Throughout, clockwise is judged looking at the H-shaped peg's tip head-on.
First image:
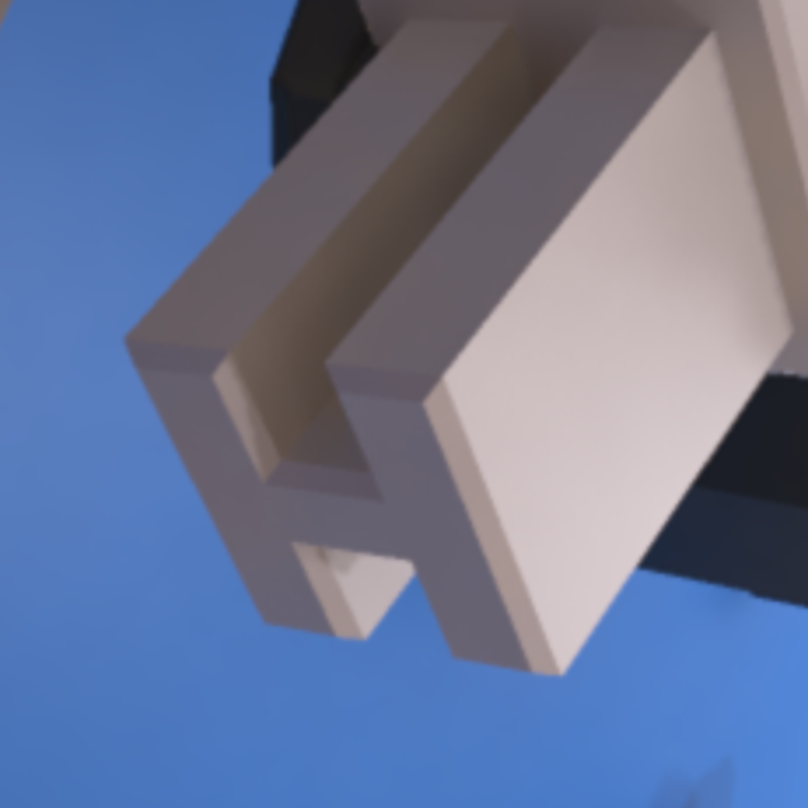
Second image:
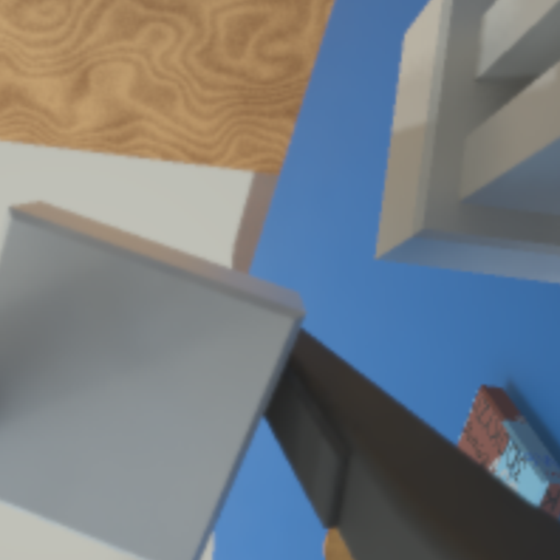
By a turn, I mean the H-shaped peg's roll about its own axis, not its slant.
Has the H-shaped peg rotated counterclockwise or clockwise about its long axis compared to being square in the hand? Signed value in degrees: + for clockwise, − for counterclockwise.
-19
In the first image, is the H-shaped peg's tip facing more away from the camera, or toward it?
Toward
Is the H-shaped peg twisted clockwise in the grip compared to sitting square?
No
